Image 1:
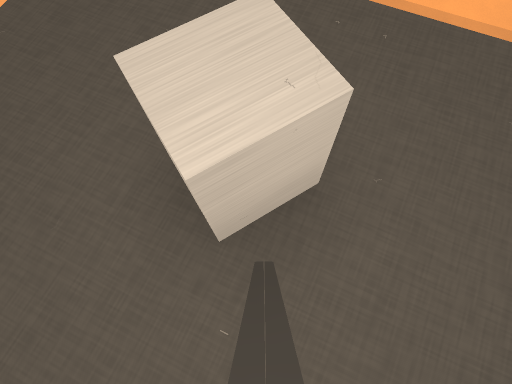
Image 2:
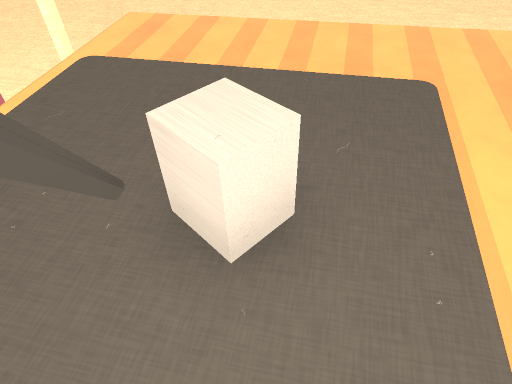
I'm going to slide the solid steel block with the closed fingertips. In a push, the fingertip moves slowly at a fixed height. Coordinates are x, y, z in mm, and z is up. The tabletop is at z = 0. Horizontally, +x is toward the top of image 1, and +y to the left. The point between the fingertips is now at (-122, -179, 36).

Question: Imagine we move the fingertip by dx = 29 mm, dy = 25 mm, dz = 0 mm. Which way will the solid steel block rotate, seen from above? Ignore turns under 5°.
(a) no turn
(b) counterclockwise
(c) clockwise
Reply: c

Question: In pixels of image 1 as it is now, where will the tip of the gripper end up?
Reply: (186, 180)
